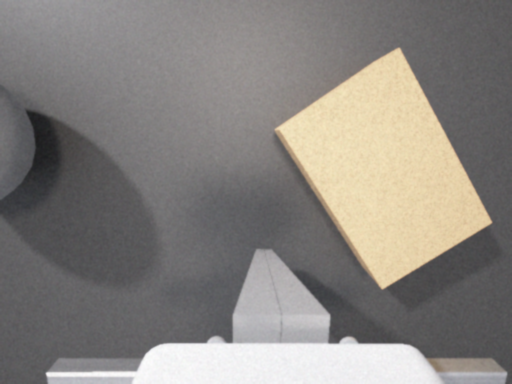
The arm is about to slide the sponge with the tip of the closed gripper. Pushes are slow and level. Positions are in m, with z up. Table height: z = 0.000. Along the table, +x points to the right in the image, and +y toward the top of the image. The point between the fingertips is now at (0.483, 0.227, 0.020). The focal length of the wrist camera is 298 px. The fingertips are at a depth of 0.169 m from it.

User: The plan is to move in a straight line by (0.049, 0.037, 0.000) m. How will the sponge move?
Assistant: It slides along with almost no turn.
